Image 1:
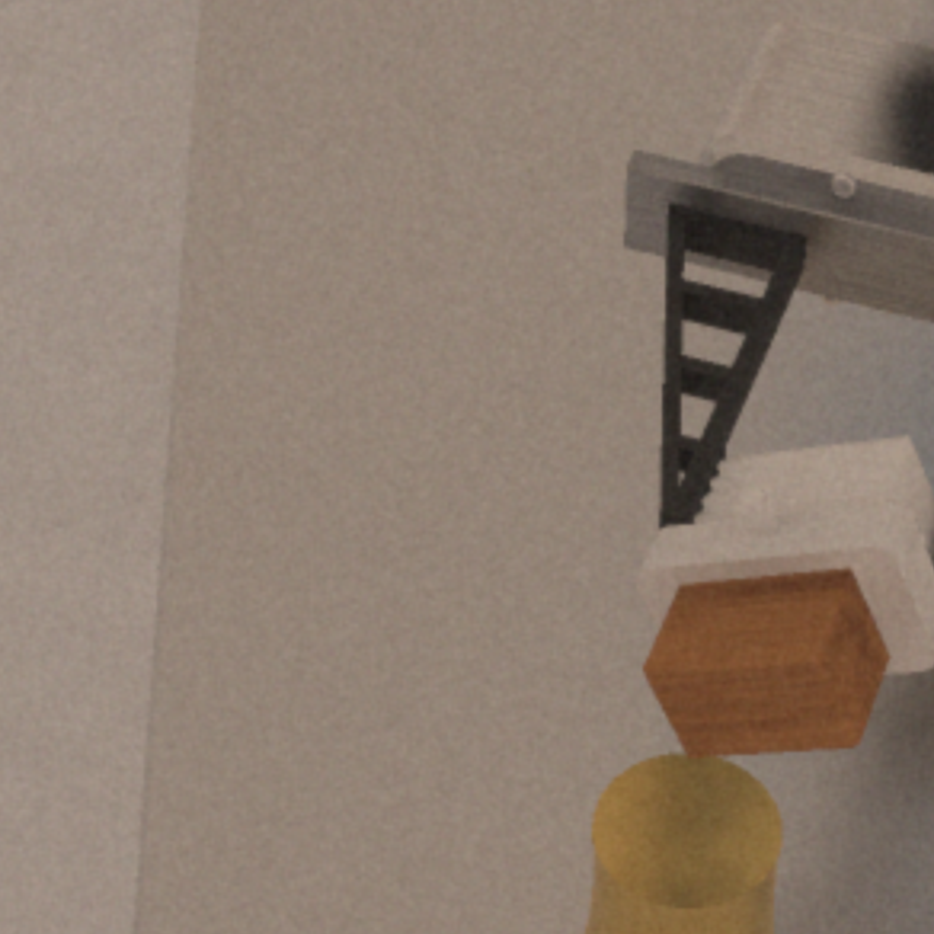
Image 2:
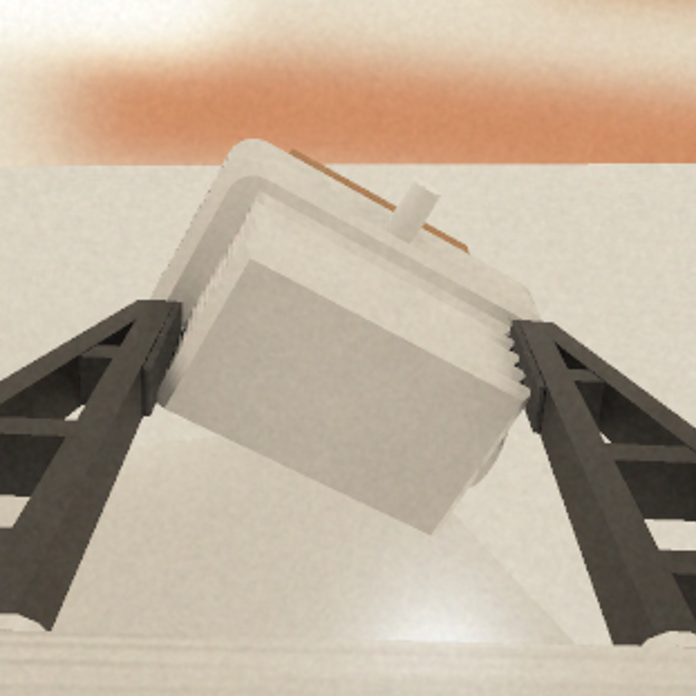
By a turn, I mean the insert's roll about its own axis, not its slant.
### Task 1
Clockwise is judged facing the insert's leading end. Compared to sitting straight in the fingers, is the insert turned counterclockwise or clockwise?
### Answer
counterclockwise

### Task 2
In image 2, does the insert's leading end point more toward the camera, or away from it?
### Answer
away

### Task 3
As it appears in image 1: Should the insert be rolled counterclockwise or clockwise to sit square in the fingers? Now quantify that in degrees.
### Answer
clockwise, 26 degrees
